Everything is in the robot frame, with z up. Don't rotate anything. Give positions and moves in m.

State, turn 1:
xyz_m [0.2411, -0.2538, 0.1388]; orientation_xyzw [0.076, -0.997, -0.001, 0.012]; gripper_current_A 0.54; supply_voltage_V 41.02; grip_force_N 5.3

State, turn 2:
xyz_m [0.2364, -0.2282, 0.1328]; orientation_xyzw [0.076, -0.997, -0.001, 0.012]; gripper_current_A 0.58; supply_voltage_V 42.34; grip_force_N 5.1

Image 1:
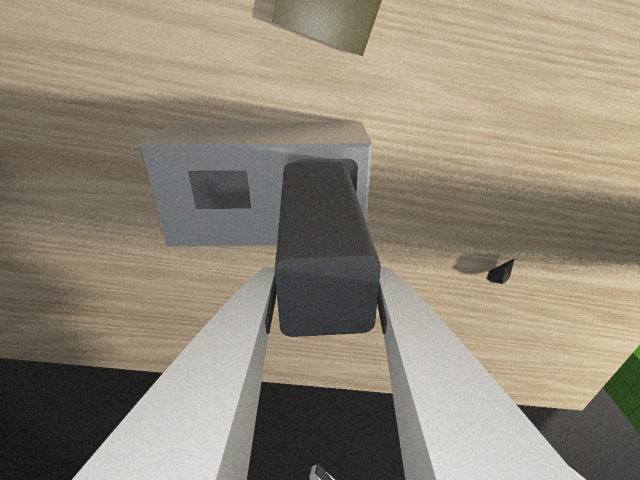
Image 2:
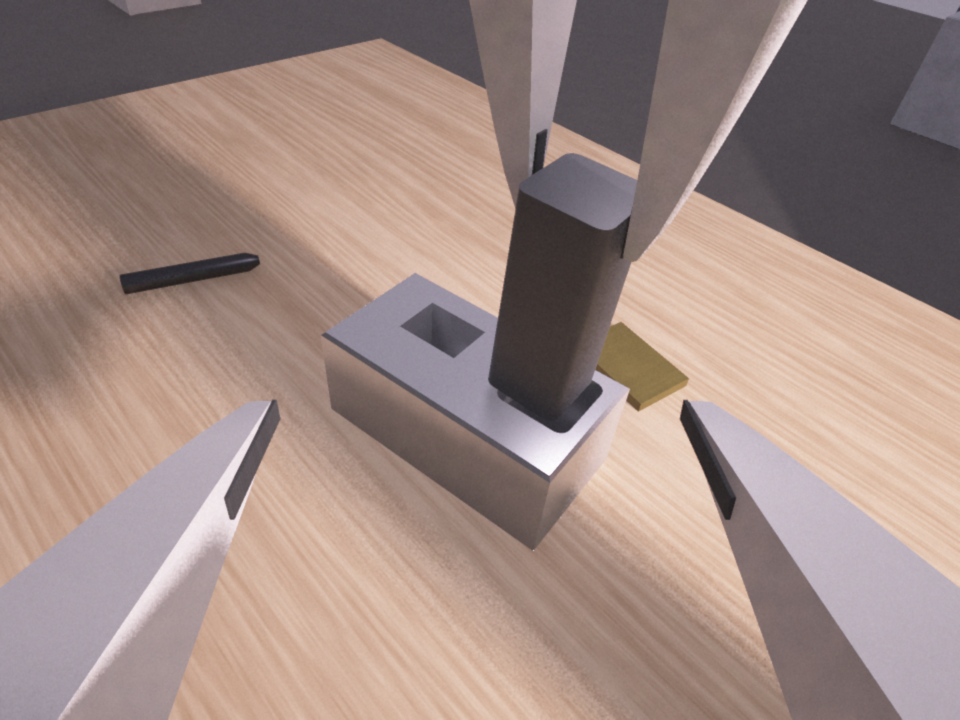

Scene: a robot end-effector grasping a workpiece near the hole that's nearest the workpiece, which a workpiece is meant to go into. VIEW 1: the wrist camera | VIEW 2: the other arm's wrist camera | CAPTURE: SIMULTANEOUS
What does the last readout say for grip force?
5.1 N

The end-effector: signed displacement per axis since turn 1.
[-0.0047, 0.0256, -0.0060]

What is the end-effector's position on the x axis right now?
0.2364

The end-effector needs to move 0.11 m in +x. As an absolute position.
[0.3464, -0.2282, 0.1328]
